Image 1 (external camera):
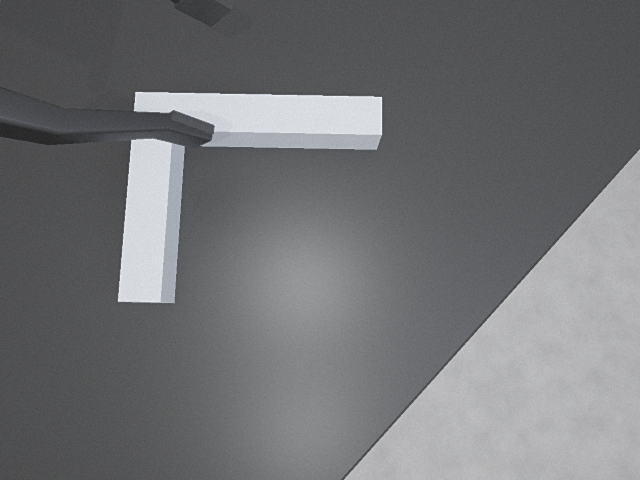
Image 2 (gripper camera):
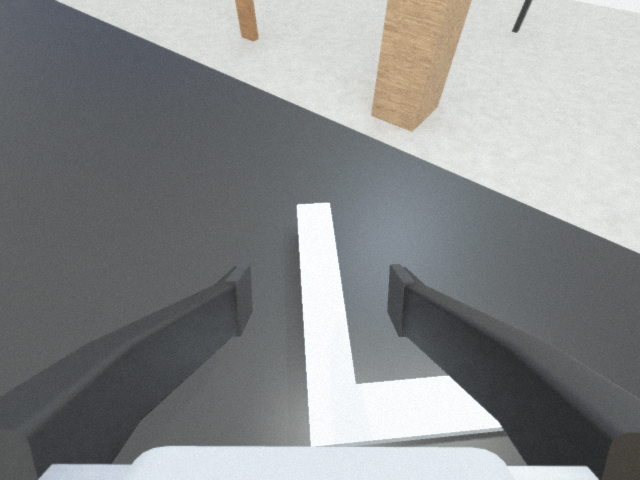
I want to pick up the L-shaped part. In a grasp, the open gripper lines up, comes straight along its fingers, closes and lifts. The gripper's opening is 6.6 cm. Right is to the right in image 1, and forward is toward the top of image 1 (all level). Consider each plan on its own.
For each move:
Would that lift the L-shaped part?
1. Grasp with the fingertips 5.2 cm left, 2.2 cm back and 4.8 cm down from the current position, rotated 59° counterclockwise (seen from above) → No.
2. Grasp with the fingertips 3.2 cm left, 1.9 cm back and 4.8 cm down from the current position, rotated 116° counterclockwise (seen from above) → No.
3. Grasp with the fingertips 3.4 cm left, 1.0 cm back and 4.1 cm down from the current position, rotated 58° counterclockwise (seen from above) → No.
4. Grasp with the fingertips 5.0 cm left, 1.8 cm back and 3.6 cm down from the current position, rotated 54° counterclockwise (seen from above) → No.
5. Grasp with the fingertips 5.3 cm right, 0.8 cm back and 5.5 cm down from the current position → Yes.
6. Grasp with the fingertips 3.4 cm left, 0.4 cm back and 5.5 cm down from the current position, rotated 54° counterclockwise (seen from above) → Yes.
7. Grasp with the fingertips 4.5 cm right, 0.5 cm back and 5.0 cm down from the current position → Yes.
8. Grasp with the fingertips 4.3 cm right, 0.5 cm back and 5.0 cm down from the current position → Yes.
